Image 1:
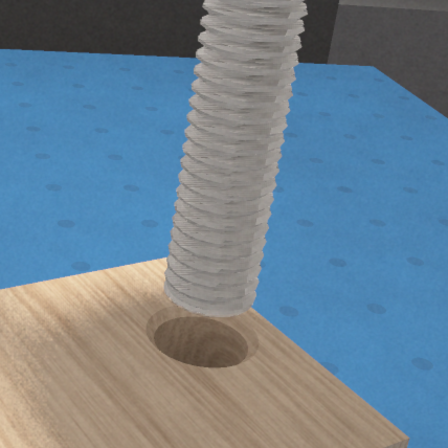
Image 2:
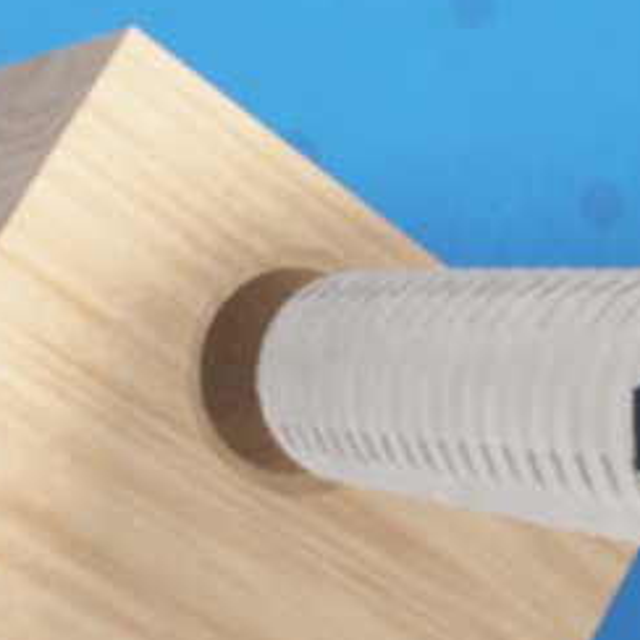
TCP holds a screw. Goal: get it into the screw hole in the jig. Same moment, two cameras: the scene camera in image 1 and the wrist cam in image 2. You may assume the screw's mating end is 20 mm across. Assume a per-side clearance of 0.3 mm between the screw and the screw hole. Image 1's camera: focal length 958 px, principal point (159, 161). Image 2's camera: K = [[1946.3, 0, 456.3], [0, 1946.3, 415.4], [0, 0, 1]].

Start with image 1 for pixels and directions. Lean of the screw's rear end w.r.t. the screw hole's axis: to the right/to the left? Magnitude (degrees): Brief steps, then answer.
Tip at (208, 294)
50 mm back along its center line: (245, 68)
If it were straight, that would be at (245, 68)
The difference has a component of 0.2 px to the left
At about 5.24 px/mm, that's 0.2 / 5.24 = 0.0 mm
Its rear end leans asin(0.0 / 50) = 0° that way
=> 0 deg
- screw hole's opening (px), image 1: (202, 334)
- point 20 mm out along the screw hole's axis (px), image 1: (215, 252)
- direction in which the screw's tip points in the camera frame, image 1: [-0.12, 0.92, 0.38]
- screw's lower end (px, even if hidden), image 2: (349, 375)
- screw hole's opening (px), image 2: (304, 371)
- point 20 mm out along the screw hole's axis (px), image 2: (403, 381)
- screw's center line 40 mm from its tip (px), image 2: (592, 399)
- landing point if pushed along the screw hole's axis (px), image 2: (303, 371)
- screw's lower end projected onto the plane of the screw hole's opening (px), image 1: (202, 334)
